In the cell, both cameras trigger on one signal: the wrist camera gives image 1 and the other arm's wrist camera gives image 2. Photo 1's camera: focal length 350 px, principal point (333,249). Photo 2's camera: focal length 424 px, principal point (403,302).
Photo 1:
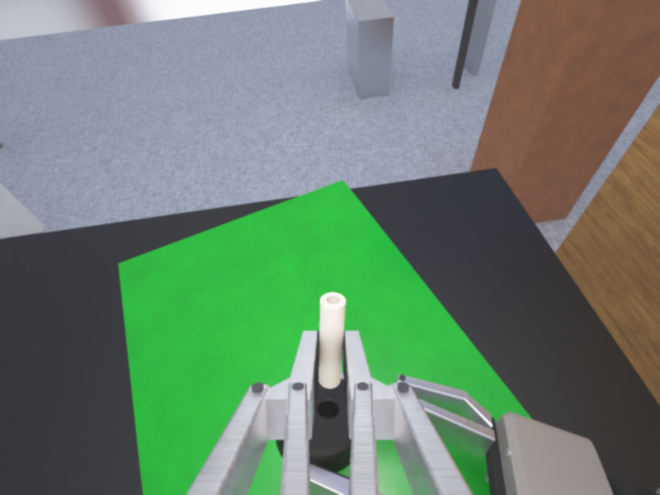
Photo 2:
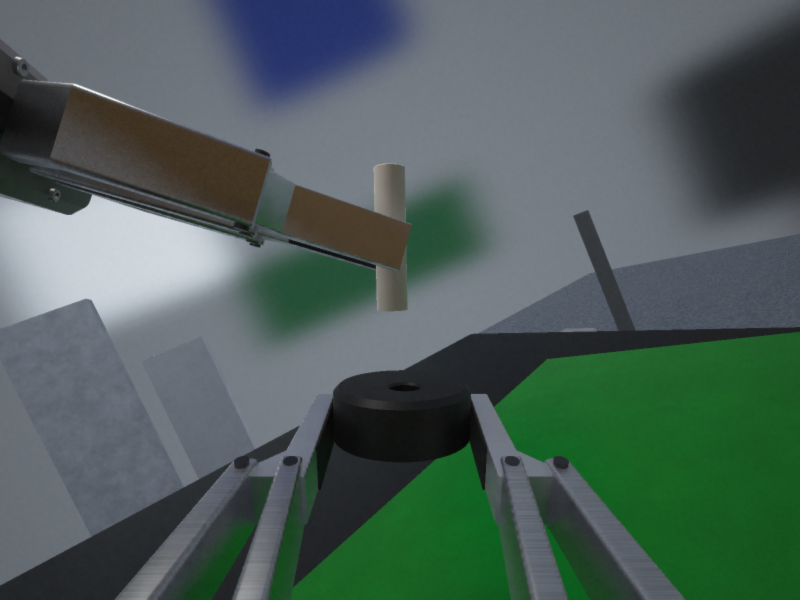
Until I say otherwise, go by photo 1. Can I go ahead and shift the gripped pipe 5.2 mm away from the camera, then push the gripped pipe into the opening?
Yes. It's already straight, so go ahead.
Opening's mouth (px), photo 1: (328,408)
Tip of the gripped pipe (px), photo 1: (329,379)
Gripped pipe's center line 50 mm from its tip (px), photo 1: (332,308)
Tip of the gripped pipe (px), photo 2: (392,309)
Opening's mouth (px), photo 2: (404,386)
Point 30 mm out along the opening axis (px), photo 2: (404,312)
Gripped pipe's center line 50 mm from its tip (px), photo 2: (389,181)
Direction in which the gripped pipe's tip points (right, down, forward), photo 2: [0.02, 1.00, 0.08]
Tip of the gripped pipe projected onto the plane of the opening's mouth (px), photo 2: (392,387)
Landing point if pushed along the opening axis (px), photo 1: (328,416)
